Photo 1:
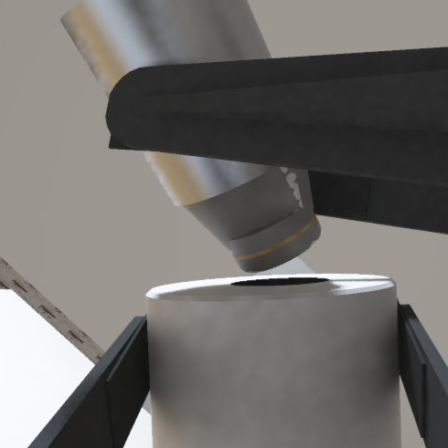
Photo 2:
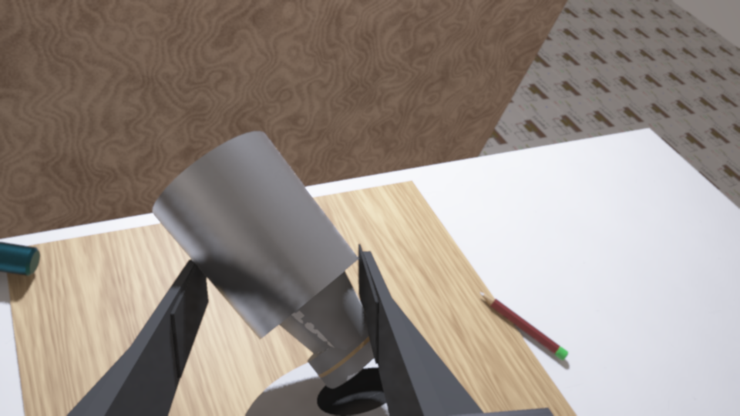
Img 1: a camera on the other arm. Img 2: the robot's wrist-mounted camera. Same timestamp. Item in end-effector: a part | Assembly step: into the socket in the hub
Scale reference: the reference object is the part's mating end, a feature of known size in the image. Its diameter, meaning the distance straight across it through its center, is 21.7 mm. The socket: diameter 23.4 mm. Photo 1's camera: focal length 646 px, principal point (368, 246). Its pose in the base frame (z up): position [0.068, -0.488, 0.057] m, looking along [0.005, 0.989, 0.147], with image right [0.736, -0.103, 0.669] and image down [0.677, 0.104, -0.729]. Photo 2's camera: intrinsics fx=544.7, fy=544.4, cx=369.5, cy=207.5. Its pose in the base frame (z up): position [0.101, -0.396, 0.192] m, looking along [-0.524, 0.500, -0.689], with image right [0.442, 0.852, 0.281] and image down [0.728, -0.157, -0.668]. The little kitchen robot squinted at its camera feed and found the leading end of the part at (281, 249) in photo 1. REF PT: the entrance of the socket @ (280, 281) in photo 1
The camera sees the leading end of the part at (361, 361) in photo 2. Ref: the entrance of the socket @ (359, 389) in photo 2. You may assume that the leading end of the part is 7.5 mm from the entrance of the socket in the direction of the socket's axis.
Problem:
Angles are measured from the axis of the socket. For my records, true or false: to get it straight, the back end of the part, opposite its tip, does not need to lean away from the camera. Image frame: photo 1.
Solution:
False

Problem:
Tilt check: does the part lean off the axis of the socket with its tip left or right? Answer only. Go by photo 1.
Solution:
right

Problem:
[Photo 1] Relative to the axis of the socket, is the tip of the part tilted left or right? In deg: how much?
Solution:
right, 24°

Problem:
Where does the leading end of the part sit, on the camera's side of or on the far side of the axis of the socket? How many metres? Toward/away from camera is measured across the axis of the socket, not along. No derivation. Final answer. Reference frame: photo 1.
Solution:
far side, 0.0022 m

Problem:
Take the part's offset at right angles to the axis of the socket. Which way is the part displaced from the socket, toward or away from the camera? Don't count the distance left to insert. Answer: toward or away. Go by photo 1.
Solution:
away
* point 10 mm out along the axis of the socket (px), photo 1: (278, 239)
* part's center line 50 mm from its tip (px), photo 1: (178, 50)
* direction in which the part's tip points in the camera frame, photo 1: [0.39, 0.85, 0.35]
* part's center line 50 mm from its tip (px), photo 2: (244, 215)
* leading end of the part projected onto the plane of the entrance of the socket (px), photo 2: (367, 386)
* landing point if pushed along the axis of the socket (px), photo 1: (283, 280)

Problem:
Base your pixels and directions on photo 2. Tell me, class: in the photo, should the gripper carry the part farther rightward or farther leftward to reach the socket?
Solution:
It should carry it farther leftward.
